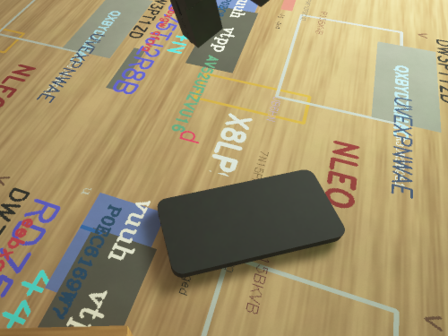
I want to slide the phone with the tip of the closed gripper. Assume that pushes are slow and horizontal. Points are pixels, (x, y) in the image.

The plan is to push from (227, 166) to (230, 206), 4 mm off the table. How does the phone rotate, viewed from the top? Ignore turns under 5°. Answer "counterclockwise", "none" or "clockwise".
counterclockwise
